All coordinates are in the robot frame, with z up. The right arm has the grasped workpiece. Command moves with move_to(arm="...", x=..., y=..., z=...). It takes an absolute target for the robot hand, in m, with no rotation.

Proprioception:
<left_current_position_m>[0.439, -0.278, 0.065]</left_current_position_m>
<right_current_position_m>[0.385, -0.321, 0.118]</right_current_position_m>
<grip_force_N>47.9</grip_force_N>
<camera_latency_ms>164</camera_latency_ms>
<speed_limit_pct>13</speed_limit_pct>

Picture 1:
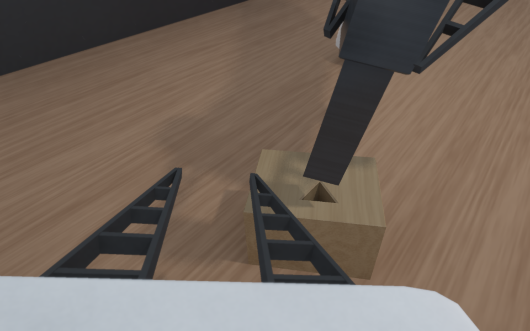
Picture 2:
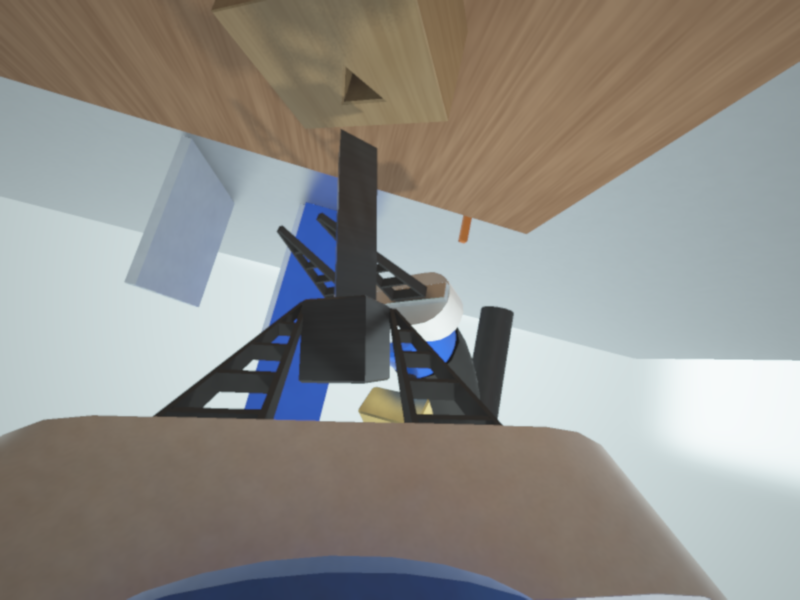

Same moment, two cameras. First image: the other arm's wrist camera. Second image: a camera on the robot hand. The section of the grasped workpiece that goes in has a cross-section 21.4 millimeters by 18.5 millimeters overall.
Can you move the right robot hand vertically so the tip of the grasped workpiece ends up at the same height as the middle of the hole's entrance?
move_to(arm="right", x=0.385, y=-0.321, z=0.095)
